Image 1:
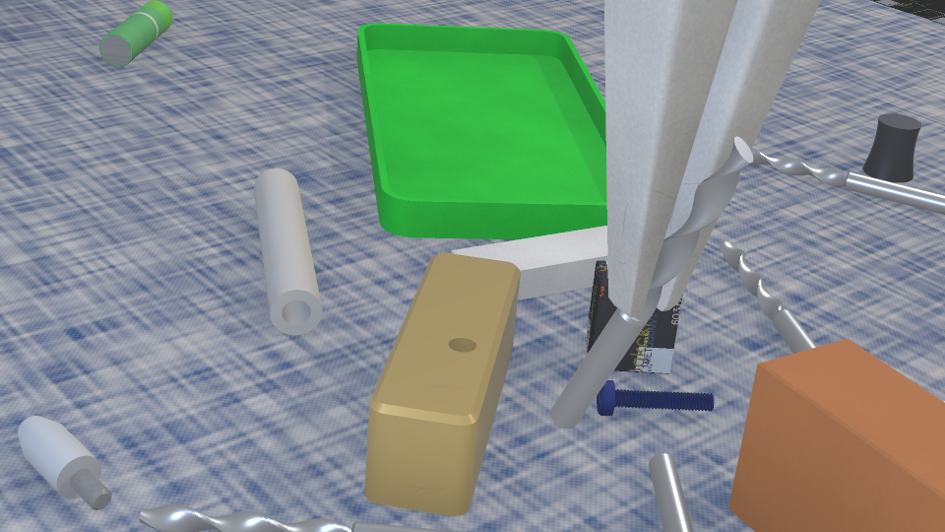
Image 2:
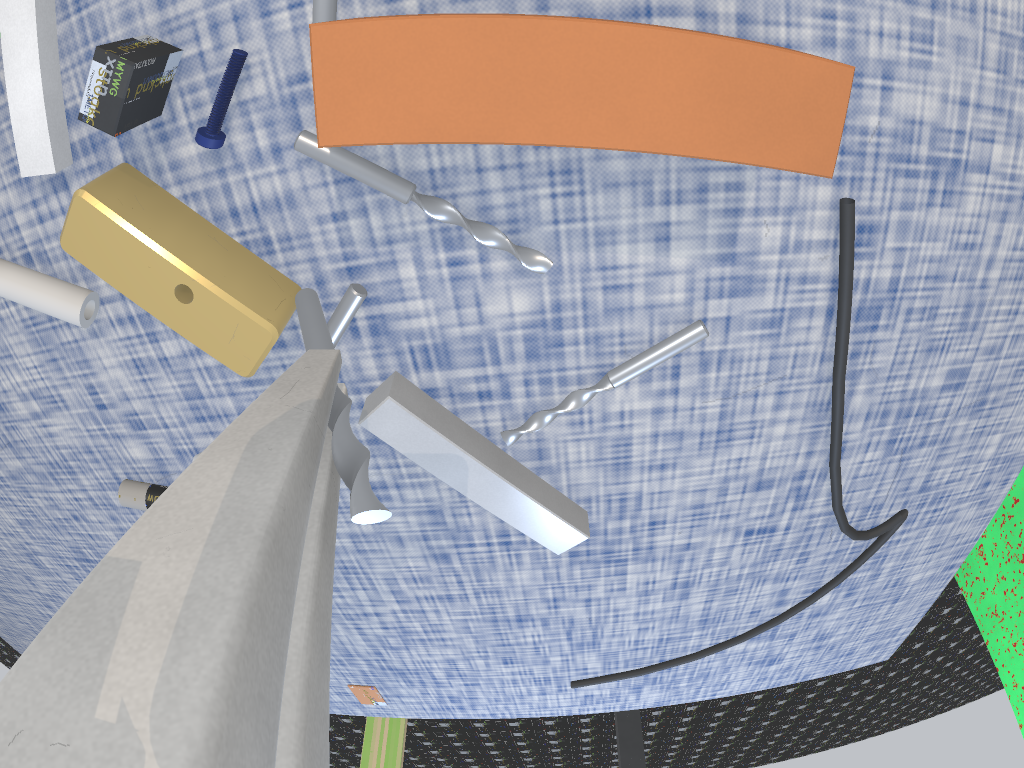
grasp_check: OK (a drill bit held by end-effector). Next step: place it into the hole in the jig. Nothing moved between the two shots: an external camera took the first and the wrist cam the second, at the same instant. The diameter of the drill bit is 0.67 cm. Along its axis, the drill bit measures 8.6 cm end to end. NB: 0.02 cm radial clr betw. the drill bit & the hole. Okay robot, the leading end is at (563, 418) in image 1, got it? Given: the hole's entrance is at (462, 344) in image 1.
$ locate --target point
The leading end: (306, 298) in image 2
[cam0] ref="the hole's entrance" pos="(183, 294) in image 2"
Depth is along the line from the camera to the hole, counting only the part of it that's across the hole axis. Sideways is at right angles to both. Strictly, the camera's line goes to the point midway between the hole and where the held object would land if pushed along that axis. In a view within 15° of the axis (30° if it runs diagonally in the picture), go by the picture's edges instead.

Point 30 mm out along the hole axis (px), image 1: (471, 236)
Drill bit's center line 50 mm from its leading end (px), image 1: (658, 276)
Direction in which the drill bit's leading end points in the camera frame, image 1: [-0.34, 0.64, 0.69]
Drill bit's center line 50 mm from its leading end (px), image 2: (332, 393)
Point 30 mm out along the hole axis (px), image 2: (135, 349)
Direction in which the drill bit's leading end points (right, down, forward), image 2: [-0.41, -0.51, 0.76]
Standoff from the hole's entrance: 5 mm
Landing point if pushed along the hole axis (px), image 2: (311, 290)
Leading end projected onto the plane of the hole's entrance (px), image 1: (560, 434)
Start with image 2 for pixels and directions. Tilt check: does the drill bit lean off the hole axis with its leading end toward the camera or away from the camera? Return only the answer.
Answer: Away
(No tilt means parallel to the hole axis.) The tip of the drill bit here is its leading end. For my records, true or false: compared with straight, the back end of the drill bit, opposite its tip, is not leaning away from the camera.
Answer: True
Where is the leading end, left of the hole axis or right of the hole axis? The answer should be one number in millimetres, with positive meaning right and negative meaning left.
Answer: 30
